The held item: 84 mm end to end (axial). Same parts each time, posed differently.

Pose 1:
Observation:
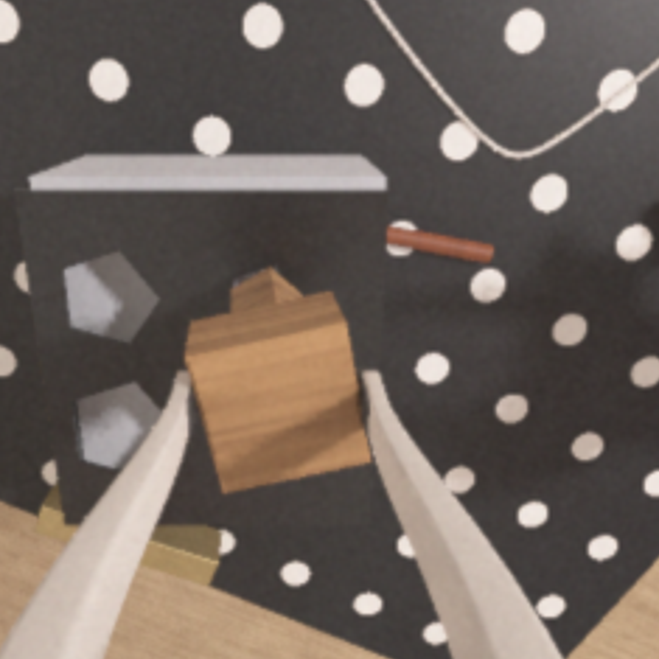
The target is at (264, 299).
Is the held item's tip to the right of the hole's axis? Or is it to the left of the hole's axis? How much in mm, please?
0.6 mm right
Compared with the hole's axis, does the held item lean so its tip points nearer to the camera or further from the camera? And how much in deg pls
0 degrees
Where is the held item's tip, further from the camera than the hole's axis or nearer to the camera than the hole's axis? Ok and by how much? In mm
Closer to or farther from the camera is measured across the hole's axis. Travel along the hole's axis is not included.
2.4 mm nearer
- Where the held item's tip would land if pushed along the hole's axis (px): (266, 293)
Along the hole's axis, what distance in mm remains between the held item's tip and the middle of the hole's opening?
Unclear from this far: about 0 to 21 mm. A closer look would settle it.

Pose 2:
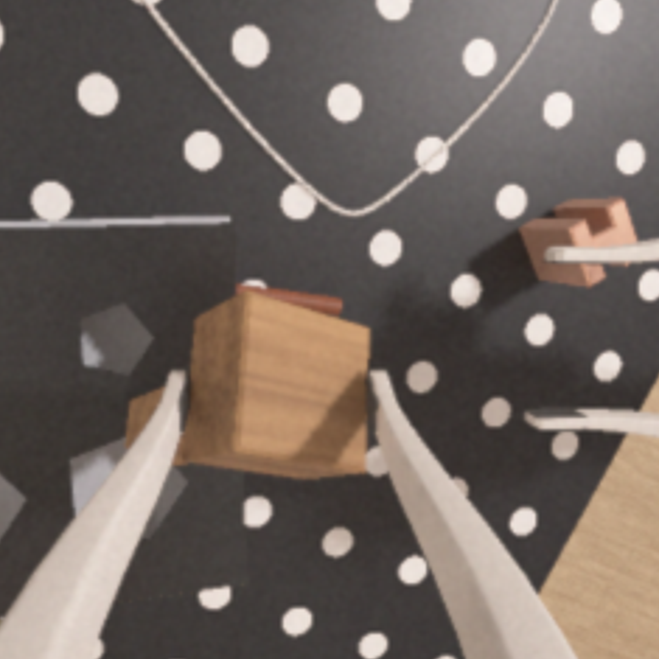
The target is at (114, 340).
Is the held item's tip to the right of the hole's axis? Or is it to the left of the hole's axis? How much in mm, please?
12.1 mm right
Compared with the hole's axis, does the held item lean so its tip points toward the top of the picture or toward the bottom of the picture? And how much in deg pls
22 degrees down
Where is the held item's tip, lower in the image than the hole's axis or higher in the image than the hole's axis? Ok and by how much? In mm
26.9 mm lower
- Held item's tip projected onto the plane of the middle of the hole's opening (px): (154, 415)
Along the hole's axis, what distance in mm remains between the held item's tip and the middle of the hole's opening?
Unclear when looking along the axis: about 2 to 26 mm. A look from the side would settle it.
